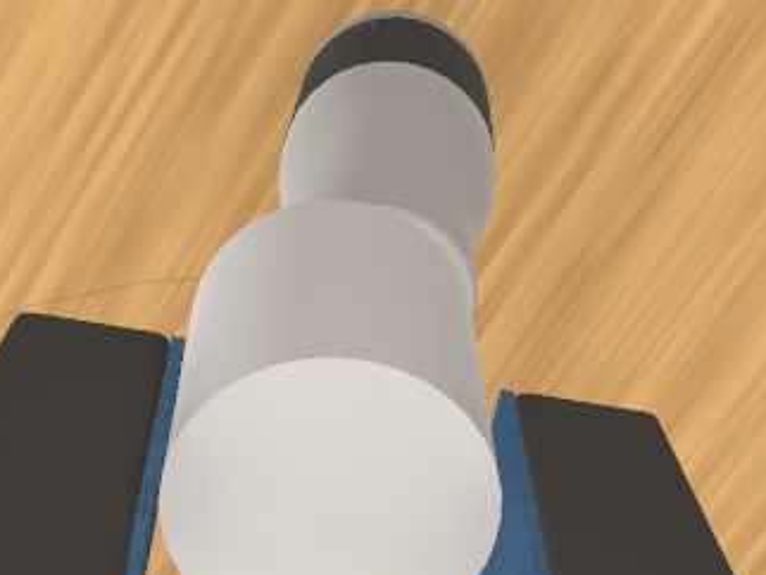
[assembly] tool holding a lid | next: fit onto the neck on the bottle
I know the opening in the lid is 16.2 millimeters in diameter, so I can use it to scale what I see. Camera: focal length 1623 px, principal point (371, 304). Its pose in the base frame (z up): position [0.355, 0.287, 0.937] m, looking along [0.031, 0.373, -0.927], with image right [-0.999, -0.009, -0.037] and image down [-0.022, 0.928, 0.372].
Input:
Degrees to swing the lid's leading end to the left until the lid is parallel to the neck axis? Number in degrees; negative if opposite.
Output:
-3.5
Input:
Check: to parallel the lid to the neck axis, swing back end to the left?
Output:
yes
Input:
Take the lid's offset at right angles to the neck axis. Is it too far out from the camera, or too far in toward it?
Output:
Too far in toward the camera, 1.4 mm.
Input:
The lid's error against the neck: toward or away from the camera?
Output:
Toward
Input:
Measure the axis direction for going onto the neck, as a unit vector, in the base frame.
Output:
[0.00, 0.00, -1.00]
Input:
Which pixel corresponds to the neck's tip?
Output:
(376, 302)
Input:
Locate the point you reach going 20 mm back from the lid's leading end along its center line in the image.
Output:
(330, 475)
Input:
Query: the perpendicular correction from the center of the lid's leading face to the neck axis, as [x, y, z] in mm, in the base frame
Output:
[-2.9, 1.7, 0.0]
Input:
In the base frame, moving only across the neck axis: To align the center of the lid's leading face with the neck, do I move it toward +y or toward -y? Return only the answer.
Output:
+y
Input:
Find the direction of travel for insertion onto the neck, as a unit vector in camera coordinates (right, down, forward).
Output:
[0.04, -0.37, 0.93]
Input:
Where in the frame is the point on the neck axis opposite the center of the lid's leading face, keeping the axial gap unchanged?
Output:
(371, 350)
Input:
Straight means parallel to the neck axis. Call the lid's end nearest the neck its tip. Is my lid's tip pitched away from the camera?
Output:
No.
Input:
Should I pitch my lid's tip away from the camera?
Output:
Yes.
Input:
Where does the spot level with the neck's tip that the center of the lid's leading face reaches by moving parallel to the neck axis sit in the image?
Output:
(339, 281)
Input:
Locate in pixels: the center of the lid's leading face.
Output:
(332, 327)
